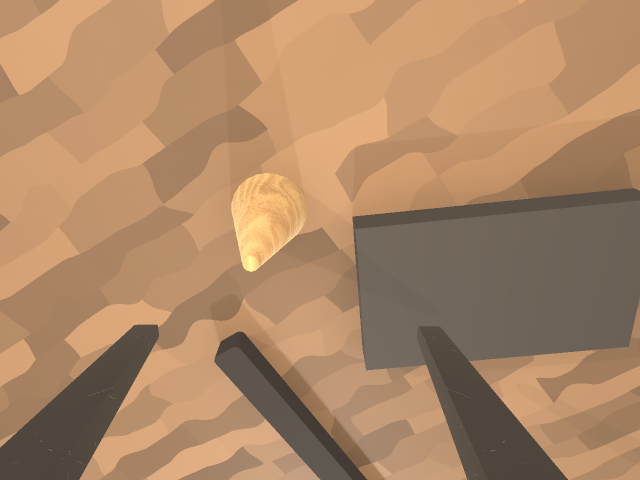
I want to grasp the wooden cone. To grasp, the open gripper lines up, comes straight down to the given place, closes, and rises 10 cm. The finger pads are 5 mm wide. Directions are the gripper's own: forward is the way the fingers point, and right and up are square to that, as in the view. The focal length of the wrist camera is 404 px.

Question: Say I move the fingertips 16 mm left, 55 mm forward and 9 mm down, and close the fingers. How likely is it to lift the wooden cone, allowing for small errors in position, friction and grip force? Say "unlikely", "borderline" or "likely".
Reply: unlikely
